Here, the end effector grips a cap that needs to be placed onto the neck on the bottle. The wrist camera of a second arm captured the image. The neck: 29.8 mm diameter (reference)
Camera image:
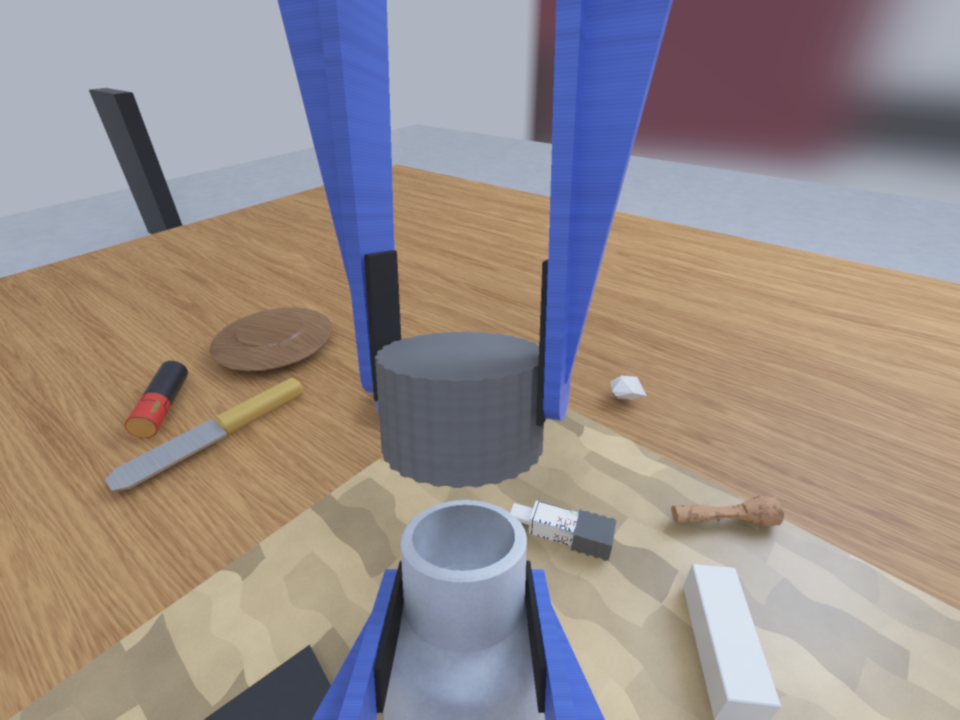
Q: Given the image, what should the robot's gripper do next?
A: It's lined up and straight, so guide it straight on.

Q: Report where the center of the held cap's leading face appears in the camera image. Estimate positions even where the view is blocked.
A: (462, 444)

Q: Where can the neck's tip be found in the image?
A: (463, 534)

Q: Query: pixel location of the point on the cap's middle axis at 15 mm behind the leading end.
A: (462, 381)

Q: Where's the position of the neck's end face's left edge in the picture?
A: (403, 535)

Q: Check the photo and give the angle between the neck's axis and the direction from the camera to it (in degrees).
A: 53

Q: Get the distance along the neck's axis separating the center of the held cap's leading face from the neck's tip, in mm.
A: 24

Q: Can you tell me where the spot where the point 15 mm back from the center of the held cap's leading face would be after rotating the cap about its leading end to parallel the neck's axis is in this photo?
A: (462, 381)

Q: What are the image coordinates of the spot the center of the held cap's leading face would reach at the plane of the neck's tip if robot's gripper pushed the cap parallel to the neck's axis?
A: (463, 534)
